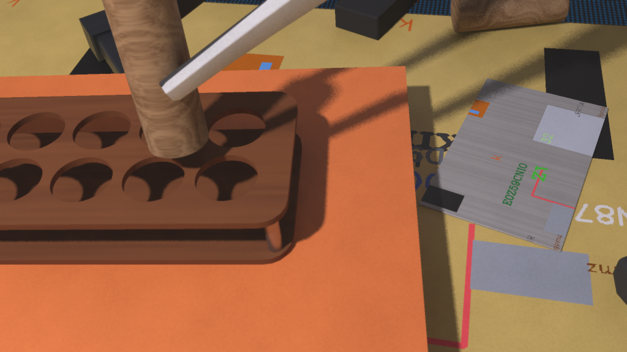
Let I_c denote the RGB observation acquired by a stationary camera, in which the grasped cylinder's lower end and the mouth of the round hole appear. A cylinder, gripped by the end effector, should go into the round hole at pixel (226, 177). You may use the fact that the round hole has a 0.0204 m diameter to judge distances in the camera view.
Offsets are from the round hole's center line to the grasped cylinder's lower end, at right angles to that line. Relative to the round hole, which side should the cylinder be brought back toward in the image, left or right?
Right
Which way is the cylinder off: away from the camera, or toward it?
away
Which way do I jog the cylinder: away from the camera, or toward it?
toward
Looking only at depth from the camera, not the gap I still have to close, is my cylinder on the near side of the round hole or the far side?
It's on the far side.
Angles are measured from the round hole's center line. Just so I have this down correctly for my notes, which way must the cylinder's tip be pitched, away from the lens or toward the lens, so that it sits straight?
Away
